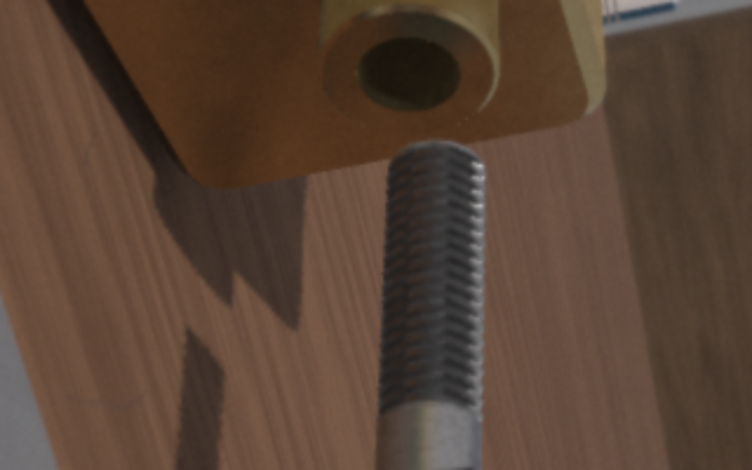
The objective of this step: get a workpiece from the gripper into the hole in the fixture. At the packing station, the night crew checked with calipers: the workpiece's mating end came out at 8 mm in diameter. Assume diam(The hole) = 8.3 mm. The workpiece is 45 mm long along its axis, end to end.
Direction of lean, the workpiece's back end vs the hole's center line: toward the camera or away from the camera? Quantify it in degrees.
Away, 2°

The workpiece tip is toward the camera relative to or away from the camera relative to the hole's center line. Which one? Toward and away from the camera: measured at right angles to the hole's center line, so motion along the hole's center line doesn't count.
Away

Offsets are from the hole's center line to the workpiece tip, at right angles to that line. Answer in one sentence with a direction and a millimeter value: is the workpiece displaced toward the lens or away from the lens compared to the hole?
It is displaced 2.1 mm away from the lens.

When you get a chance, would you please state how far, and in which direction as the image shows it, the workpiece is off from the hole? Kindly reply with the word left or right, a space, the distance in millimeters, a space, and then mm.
right 2.3 mm

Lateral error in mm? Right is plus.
2.3 mm

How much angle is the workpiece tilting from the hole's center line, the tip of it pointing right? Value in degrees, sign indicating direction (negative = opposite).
+1
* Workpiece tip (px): [436, 170]
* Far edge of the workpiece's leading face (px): [435, 200]
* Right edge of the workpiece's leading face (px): [485, 171]
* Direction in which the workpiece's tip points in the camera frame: [0.02, -0.91, 0.42]
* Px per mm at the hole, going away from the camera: 9.1
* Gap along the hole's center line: 7.8 mm
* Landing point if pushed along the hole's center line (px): [436, 94]
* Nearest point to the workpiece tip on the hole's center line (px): [407, 151]
